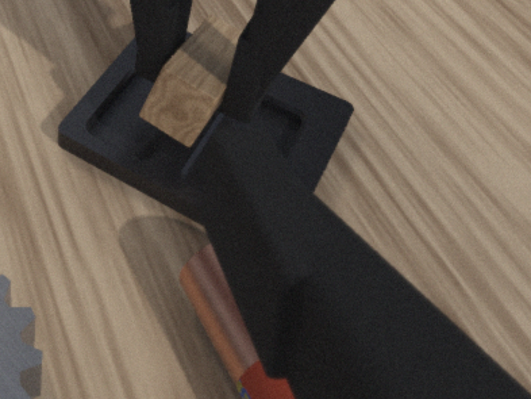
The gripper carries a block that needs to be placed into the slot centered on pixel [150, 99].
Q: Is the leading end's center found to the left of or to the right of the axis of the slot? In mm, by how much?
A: 12 mm right
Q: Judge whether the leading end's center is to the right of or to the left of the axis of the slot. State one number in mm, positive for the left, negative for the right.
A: -12
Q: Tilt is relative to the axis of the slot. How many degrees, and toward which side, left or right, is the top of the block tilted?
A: 13 degrees, right
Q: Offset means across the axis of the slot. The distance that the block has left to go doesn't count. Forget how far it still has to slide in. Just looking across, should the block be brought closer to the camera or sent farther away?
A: farther away
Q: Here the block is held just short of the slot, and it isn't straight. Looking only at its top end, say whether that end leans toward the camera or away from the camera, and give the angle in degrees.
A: Away from the camera, 10°
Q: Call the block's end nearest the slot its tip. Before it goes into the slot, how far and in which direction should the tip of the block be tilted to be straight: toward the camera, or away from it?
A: 10° away from the camera
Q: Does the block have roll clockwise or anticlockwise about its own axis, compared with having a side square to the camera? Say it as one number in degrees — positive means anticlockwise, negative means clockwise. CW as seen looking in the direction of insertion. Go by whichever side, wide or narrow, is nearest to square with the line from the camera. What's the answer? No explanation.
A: -5
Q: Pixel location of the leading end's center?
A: [187, 100]
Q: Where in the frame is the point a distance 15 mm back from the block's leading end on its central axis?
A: [205, 66]
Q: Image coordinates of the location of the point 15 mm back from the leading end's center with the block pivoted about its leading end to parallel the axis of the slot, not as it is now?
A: [194, 68]
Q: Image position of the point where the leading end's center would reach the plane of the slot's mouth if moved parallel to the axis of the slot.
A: [184, 115]
